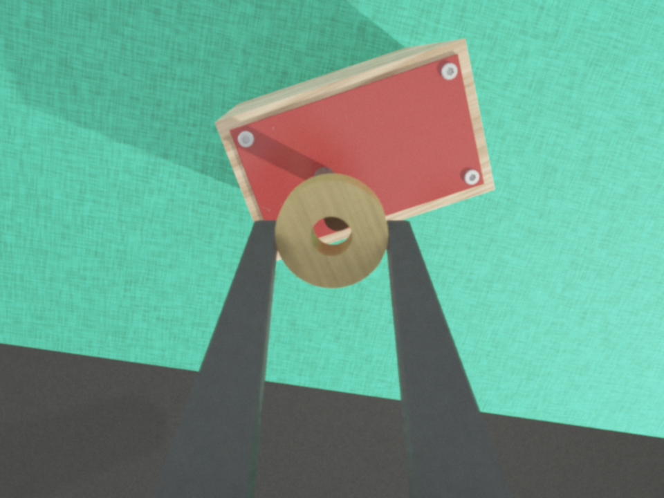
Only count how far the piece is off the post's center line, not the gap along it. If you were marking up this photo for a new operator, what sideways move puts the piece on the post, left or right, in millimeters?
Right, 3 mm
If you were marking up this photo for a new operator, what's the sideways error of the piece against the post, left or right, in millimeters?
Left, 3 mm
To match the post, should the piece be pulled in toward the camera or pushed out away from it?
Pulled in
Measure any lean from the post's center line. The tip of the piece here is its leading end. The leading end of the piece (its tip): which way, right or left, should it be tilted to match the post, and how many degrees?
Left, 6°
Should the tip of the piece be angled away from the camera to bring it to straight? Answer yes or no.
no
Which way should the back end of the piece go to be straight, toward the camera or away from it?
Away from the camera, by 3°.
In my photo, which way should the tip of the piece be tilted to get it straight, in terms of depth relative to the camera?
Toward the camera
